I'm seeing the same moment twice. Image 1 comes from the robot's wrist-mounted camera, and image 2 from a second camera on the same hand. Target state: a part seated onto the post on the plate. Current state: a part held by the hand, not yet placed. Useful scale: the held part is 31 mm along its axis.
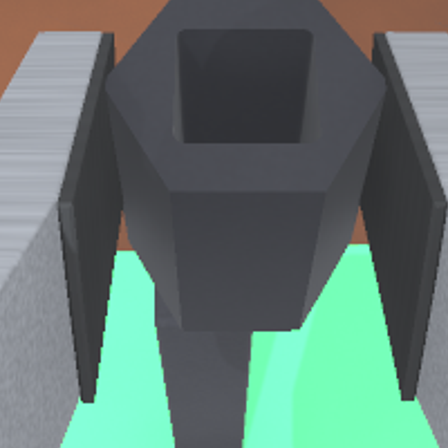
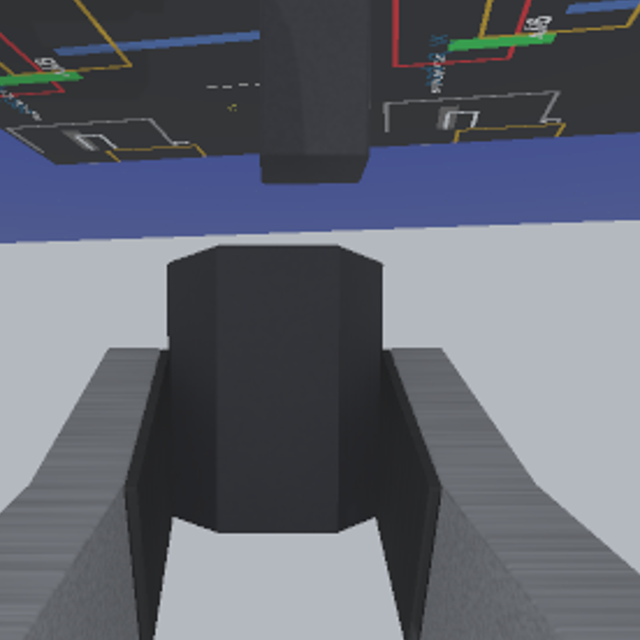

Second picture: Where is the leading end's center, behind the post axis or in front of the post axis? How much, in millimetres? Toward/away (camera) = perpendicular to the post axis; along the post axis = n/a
1 mm in front
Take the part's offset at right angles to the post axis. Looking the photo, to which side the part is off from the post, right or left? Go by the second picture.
Left
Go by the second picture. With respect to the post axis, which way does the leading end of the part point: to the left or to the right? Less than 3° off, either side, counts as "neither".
neither
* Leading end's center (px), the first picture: [239, 242]
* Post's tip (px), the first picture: [203, 280]
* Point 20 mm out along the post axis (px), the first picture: [200, 203]
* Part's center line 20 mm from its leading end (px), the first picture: [243, 151]
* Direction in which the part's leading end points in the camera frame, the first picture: [0.00, 0.56, 0.83]
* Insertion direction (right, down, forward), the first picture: [0.00, 0.56, 0.83]
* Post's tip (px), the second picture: [312, 170]
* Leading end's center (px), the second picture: [275, 261]
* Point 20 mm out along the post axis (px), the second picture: [311, 334]
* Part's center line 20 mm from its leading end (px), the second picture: [274, 424]
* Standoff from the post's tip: 11 mm
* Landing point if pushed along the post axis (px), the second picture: [275, 169]
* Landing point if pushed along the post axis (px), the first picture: [238, 282]
